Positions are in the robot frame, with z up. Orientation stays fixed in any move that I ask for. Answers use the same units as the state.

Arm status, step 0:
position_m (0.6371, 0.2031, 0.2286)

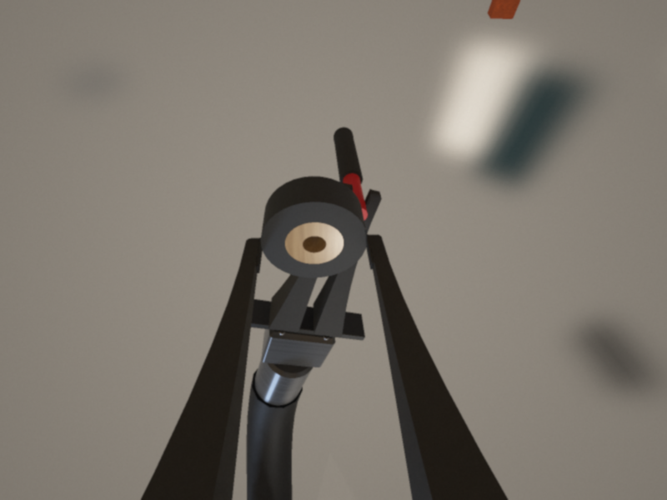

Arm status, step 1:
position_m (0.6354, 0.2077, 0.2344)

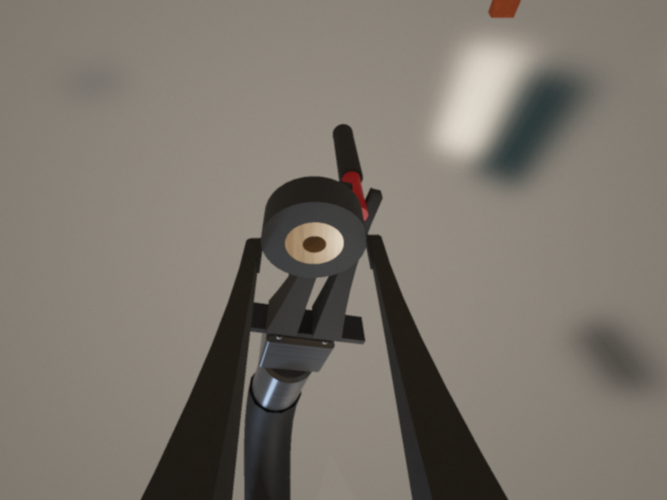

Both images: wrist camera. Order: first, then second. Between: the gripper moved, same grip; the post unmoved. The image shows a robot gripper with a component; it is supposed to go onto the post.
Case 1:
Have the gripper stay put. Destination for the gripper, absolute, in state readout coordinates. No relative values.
(0.6354, 0.2077, 0.2344)

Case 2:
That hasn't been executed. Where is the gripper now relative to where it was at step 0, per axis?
(-0.0017, 0.0046, 0.0058)
